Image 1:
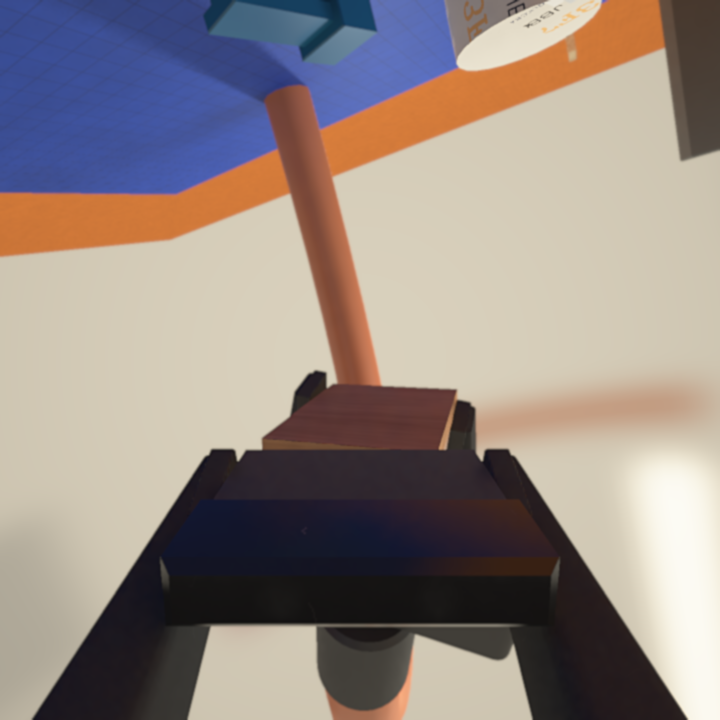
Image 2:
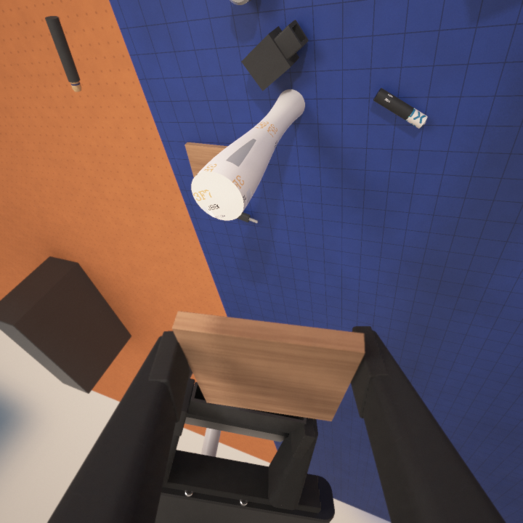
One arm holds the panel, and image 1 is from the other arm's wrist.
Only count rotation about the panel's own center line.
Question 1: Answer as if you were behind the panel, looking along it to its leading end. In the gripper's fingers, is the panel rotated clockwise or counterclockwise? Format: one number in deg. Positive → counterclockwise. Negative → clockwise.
-9
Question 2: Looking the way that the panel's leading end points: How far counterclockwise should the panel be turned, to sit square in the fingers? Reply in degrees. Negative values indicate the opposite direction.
9
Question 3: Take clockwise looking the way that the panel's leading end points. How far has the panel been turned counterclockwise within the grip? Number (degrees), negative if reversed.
-9
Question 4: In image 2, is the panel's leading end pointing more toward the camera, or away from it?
Away
